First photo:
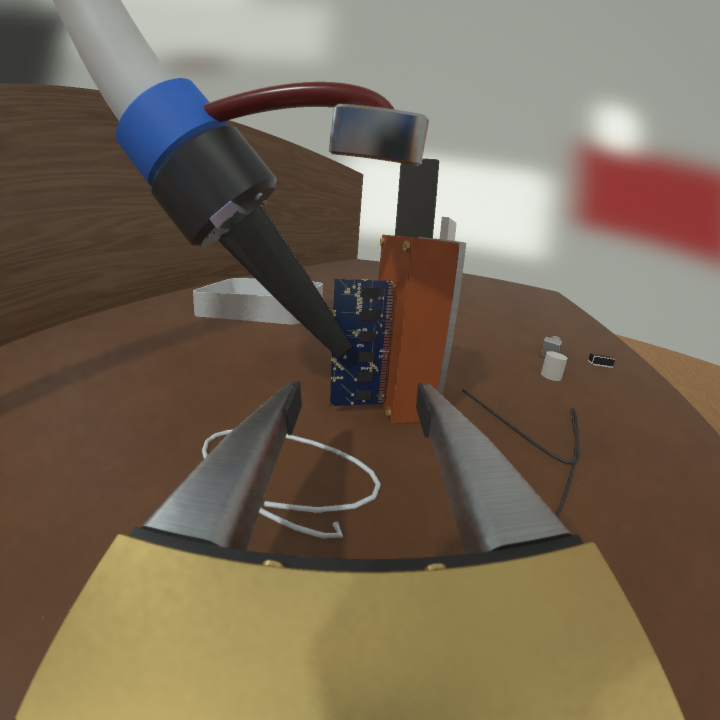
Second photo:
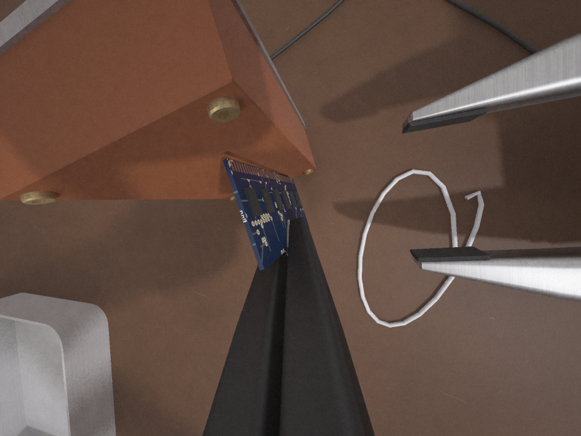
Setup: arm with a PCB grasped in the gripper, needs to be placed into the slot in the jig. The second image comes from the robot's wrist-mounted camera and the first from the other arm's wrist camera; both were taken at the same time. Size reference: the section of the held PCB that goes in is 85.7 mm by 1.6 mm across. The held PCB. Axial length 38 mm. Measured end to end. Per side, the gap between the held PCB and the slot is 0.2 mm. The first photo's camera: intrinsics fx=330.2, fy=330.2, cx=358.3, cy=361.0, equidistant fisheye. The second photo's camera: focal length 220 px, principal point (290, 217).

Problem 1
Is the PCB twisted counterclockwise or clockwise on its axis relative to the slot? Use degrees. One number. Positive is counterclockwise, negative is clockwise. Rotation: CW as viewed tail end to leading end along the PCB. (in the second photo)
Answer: 1
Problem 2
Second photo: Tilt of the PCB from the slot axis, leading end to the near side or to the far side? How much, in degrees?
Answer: 0°
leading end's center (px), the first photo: (388, 345)
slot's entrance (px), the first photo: (391, 345)
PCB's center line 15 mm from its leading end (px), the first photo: (366, 345)
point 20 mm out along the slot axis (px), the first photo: (361, 345)
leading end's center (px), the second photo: (270, 172)
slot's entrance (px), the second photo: (269, 169)
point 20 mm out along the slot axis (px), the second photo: (281, 206)
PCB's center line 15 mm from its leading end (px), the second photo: (280, 200)
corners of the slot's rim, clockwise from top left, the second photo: (225, 154), (230, 152), (290, 176), (287, 177)
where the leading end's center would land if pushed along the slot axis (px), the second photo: (269, 169)
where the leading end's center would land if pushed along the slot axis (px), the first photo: (391, 345)
